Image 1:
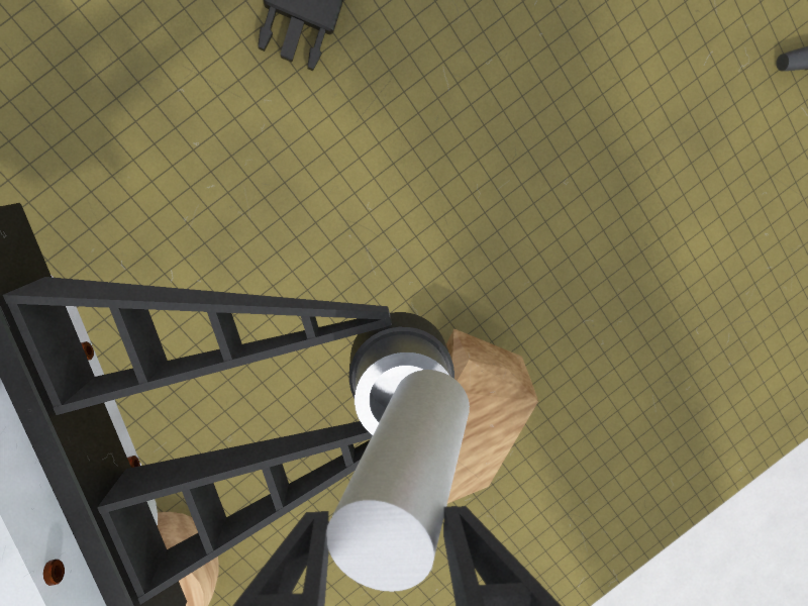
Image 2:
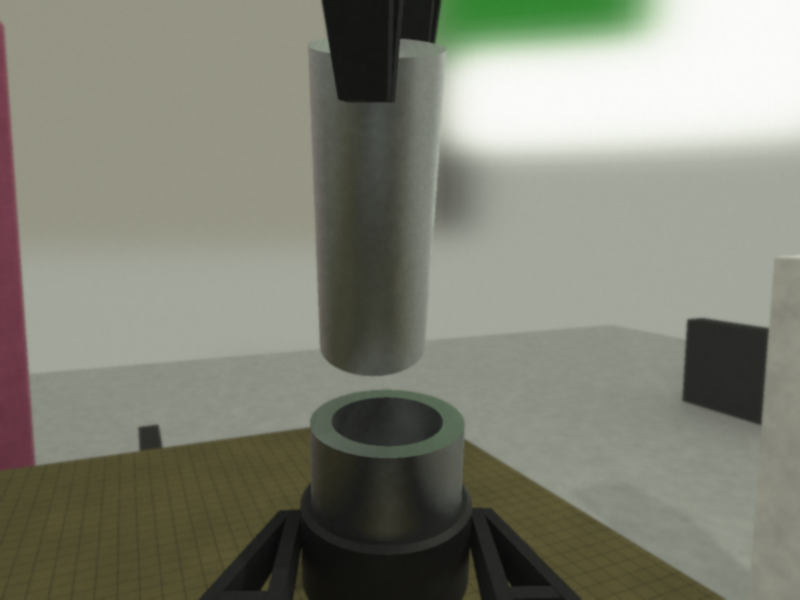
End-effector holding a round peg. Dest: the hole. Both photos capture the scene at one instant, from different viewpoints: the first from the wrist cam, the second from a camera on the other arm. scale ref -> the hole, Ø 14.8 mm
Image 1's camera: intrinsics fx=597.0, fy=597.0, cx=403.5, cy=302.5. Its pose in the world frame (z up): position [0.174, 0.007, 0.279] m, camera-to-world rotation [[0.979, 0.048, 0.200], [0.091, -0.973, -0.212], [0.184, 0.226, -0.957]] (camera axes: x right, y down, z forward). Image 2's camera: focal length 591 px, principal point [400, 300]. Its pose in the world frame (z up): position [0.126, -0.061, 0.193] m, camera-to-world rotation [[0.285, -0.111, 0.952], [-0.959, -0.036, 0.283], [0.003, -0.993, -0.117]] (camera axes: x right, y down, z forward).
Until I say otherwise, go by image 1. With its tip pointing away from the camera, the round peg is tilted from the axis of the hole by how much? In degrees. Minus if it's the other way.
-1

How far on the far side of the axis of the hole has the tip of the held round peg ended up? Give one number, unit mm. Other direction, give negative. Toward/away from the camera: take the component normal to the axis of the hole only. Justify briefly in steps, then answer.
Image 1: tip at [431, 404], hole at [405, 399]
Image 2: tip at [372, 343], hole at [387, 419]
Let g be the gap along the axis, d the offset away from image 1's camera, and s the offset to the right in image 1
s ≈ 4.7 mm
In image 1 it looks 1.6 mm out along the axis: 0.42 g + 0.91 d - 0.04 s = 1.6
In image 2 it looks 10.2 mm out along the axis: 0.9 g - 0.01 d + 0.43 s = 10.2
Solving: g = 9.1 mm, d = -2.2 mm
Answer: -2.2

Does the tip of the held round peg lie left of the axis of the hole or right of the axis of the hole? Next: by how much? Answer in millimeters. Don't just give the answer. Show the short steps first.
Tip at [431, 404], hole at [405, 399]
Gap along the axis ≈ 9.0 mm
Pushed straight in, it lands at [426, 385]
Its miss has a component of 23.3 px right
Scale that way ≈ 4.95 px/mm
Offset = 23.3 / 4.95 = 4.7 mm
Answer: right, 4.7 mm

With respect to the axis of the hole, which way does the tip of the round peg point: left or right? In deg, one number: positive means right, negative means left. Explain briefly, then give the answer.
Tip at [431, 404]
30 mm back along its center line: [393, 508]
If it were straight, that would be at [454, 497]
The difference has a component of 62.1 px left
At about 7.15 px/mm, that's 62.1 / 7.15 = 8.7 mm
Its rear end leans asin(8.7 / 30) = 17° that way, so its tip points right
Answer: 17

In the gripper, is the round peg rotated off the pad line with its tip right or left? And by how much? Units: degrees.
right, 16°

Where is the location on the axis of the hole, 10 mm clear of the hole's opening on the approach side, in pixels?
[409, 422]

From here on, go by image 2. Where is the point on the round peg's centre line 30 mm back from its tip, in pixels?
[376, 121]

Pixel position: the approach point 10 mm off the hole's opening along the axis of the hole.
[388, 347]

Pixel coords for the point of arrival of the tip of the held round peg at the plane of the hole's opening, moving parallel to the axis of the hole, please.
[372, 404]

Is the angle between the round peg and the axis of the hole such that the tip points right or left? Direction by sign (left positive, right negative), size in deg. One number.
1
